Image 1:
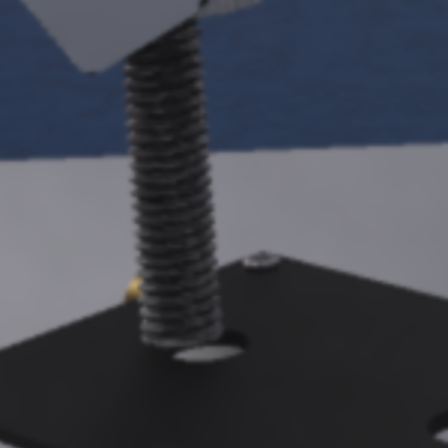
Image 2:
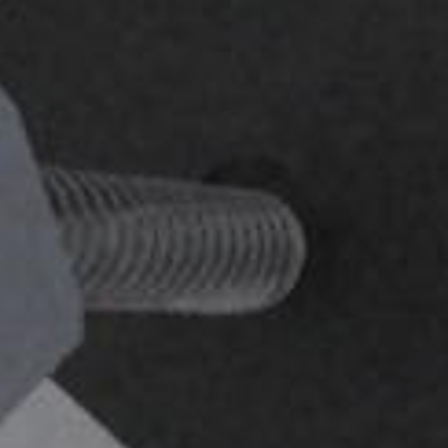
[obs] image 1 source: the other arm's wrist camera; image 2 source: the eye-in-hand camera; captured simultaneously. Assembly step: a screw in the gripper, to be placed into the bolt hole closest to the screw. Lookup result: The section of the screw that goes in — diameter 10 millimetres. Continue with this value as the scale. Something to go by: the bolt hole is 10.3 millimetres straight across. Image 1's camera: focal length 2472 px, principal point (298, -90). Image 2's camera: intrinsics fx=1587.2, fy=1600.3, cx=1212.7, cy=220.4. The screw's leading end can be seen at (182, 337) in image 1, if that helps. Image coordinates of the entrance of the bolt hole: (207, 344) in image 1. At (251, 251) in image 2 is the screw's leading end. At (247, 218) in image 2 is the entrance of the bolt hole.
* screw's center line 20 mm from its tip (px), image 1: (170, 171)
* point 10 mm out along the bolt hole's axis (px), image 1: (201, 263)
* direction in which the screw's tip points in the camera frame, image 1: [0.07, 0.99, 0.10]
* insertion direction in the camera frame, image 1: [0.06, 0.98, 0.18]
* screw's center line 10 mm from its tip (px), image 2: (160, 245)
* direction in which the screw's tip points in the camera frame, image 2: [0.08, 0.07, 0.99]
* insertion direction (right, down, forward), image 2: [0.00, 0.08, 1.00]
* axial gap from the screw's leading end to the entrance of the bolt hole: 0.1 cm
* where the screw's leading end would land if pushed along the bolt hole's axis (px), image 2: (261, 252)
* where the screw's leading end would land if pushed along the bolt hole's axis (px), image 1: (183, 348)
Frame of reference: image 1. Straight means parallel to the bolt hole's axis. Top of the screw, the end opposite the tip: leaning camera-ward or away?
Away
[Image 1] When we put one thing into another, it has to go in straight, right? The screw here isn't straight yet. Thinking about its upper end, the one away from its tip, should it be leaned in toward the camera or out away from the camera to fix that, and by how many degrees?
In toward the camera, 4 degrees.
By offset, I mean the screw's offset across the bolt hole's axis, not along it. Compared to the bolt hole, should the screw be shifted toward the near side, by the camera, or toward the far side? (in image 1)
Toward the far side, 1 mm.
